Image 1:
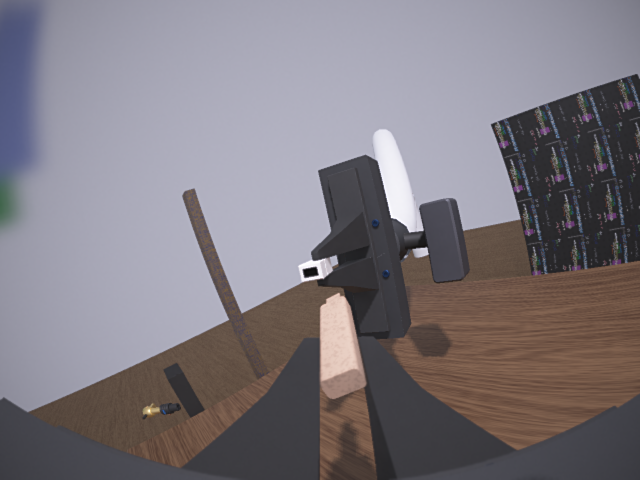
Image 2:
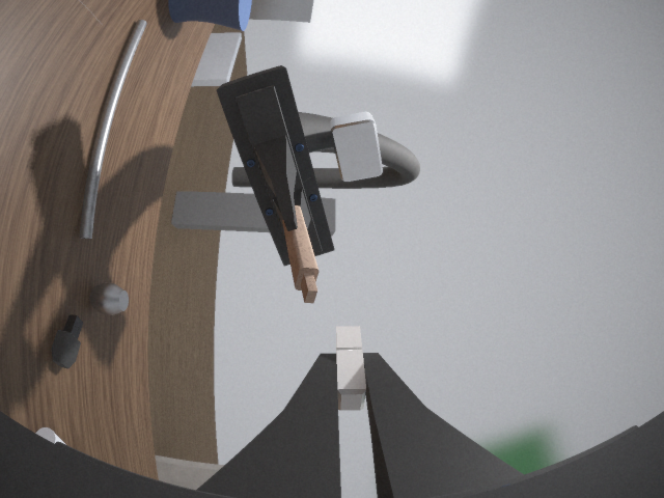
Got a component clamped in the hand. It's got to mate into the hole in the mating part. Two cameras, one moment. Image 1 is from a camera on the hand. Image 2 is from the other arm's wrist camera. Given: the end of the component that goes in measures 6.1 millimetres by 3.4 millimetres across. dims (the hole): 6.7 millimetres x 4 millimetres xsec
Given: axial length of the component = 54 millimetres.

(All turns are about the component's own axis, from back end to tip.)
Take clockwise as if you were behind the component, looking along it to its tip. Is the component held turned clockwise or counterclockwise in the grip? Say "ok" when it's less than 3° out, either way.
counterclockwise
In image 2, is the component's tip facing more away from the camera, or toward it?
toward
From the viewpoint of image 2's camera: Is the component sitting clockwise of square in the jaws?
yes
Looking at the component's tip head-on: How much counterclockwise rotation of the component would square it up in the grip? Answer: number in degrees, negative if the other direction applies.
28
